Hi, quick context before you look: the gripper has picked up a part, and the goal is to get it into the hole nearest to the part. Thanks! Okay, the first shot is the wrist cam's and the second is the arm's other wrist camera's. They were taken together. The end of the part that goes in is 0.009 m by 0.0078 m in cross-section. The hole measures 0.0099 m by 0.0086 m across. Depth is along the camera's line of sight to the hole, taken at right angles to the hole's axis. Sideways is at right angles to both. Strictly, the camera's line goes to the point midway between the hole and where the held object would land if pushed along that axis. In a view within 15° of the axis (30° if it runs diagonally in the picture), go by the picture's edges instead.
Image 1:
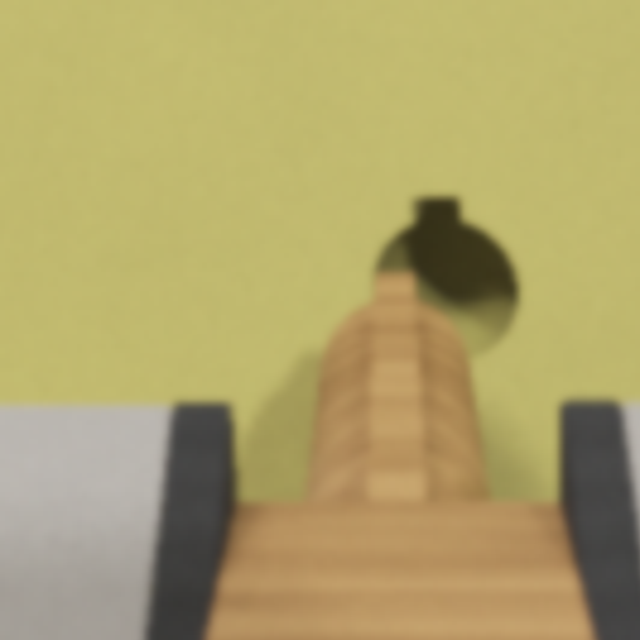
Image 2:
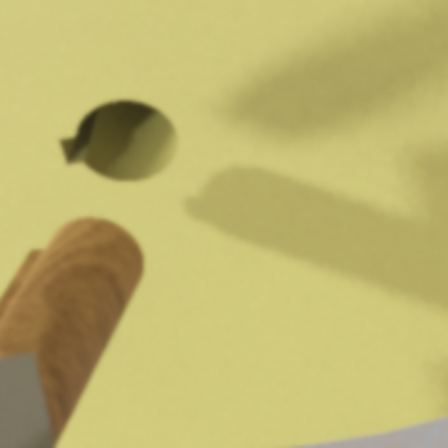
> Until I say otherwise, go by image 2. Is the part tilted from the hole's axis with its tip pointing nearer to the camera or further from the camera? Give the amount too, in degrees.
9° further

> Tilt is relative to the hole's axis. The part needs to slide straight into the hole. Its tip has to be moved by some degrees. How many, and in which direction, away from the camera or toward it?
9 degrees, toward the camera.
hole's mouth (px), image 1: [445, 289]
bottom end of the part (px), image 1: [395, 372]
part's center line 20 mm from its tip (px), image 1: [397, 476]
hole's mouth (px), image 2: [125, 142]
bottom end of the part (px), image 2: [95, 260]
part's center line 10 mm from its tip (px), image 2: [56, 329]
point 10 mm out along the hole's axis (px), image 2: [106, 216]
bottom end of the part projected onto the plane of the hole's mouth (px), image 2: [125, 142]
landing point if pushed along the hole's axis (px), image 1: [445, 289]

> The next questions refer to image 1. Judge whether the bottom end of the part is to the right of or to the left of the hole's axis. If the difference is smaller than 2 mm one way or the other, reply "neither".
neither
